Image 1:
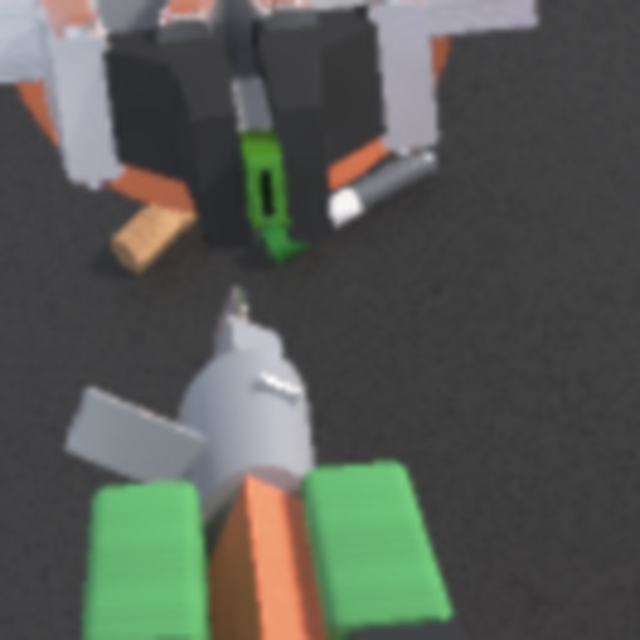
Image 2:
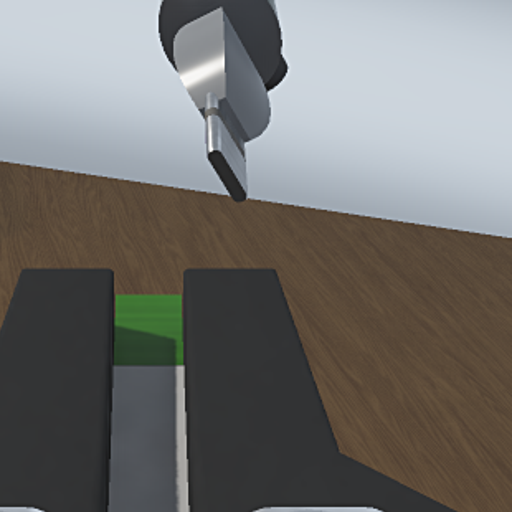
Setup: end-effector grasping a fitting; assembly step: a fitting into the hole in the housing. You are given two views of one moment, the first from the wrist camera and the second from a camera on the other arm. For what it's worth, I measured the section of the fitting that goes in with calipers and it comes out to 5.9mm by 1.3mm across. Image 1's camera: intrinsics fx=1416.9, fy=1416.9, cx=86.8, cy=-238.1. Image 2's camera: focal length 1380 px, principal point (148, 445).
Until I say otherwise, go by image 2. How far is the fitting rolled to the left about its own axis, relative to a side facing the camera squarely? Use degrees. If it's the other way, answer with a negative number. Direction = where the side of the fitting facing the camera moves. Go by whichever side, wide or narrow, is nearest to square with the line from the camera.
24
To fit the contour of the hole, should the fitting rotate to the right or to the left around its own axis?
Right
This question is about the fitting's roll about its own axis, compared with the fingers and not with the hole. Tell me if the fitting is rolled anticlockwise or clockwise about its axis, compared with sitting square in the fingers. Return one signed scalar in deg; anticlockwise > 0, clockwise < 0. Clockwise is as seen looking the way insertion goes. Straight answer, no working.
-29
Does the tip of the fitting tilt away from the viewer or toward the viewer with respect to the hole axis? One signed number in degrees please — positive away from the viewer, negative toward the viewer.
8
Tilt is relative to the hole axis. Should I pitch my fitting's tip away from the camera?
No.
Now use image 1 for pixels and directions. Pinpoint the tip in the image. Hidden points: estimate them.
(228, 314)
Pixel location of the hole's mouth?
(266, 193)
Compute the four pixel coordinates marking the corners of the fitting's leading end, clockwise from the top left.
(233, 285), (245, 290), (224, 342), (212, 337)
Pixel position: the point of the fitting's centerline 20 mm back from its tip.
(240, 410)
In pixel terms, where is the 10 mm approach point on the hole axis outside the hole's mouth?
(276, 236)
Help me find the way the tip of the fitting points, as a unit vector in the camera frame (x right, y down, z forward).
[0.05, -0.03, 1.00]
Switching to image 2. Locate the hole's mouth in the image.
(148, 347)
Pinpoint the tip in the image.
(227, 176)
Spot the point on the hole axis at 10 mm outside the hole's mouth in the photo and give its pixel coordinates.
(148, 270)
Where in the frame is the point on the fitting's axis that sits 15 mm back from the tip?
(222, 77)
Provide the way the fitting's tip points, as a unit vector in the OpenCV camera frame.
[-0.01, 0.72, -0.69]
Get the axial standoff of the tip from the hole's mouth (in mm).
25 mm
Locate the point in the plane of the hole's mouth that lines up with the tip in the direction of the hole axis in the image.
(244, 346)
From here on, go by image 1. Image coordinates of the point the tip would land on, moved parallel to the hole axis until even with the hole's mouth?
(213, 198)
